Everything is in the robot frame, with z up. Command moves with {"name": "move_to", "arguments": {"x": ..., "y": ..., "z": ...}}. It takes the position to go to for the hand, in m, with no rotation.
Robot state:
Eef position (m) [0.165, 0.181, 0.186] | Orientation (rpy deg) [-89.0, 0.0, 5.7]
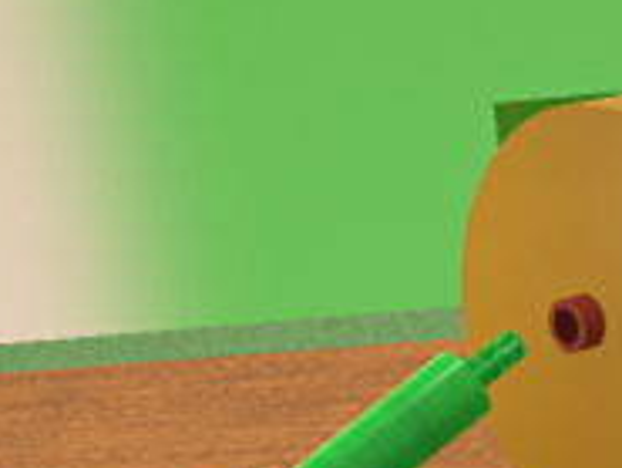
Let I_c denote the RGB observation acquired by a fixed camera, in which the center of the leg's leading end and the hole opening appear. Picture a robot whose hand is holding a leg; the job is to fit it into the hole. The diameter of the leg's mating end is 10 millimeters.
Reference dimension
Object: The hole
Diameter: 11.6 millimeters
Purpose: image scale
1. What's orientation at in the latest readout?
[-89.0, 0.0, 5.7]
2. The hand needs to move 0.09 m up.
{"name": "move_to", "arguments": {"x": 0.165, "y": 0.181, "z": 0.276}}
